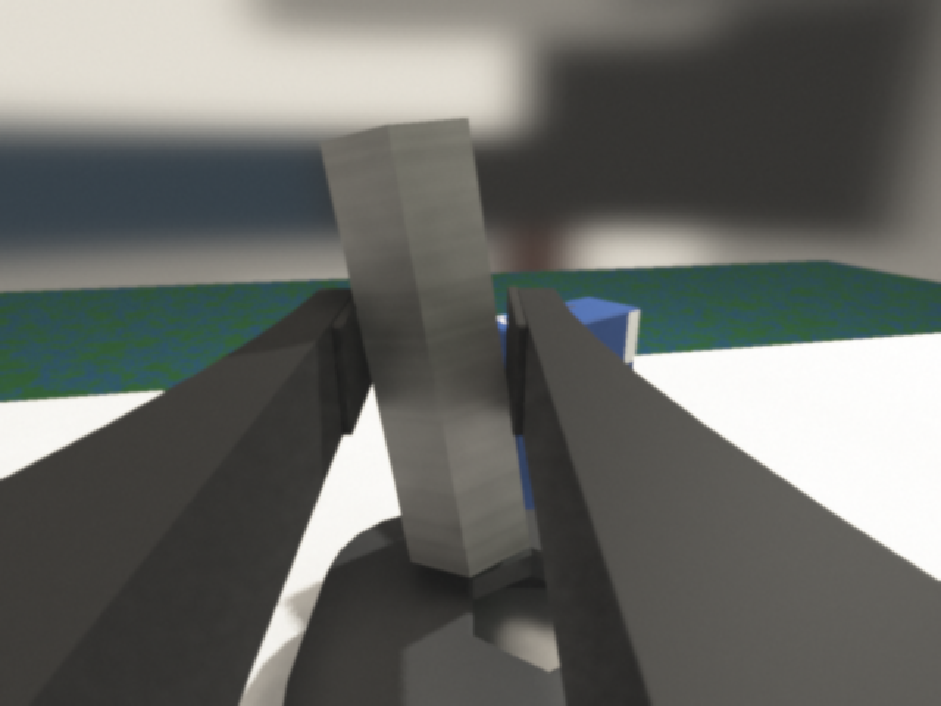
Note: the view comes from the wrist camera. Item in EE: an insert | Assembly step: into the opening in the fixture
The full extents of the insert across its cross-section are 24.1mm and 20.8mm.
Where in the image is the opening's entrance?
[539, 601]
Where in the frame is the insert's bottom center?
[470, 532]
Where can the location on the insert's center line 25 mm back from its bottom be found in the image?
[447, 406]
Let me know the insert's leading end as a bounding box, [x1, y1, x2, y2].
[411, 498, 529, 575]
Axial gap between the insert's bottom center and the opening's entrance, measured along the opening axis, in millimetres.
4.1 mm
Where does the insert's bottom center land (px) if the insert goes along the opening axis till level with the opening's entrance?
[470, 551]
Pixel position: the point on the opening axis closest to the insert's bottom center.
[540, 580]
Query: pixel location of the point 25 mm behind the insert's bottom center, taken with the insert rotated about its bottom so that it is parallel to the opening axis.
[470, 407]
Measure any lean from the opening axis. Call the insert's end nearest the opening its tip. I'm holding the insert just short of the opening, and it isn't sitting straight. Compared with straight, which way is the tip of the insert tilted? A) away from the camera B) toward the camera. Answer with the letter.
B
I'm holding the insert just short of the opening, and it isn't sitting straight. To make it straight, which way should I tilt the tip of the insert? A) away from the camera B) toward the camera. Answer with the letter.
A
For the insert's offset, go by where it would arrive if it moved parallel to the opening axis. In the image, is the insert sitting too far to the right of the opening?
No
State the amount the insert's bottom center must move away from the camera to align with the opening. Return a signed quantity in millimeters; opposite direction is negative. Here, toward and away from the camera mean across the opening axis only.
-11.4
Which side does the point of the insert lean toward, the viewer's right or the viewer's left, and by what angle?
The viewer's right, 9.0°
